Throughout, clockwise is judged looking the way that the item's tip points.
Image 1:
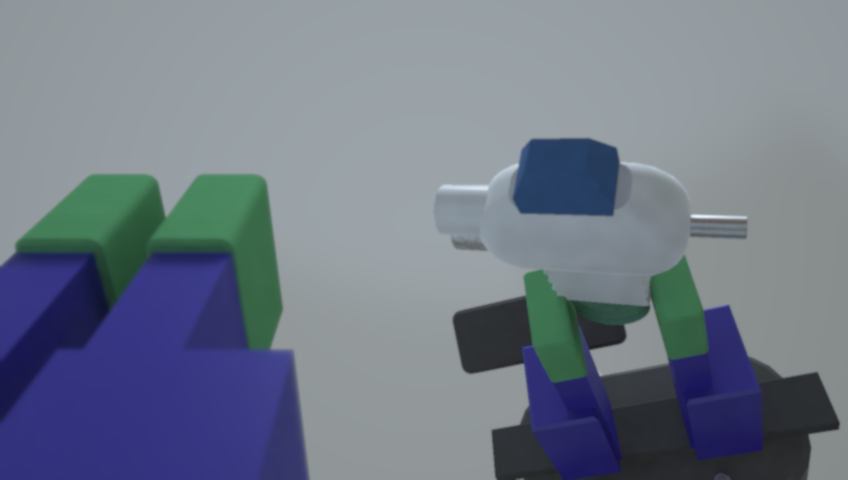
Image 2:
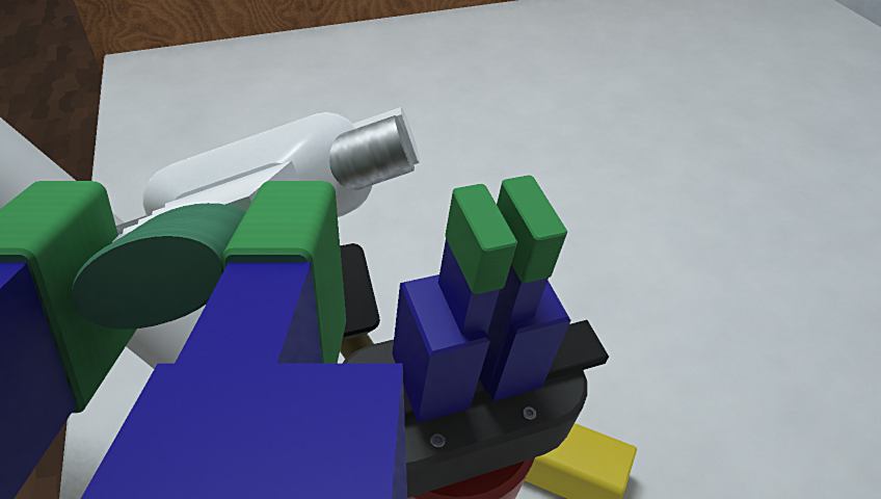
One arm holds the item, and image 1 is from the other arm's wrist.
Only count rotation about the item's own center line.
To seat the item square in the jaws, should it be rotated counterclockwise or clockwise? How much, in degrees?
clockwise, 18.6 deg
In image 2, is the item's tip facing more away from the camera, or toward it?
away
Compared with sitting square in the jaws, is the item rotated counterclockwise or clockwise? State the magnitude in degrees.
counterclockwise, 18.6 deg
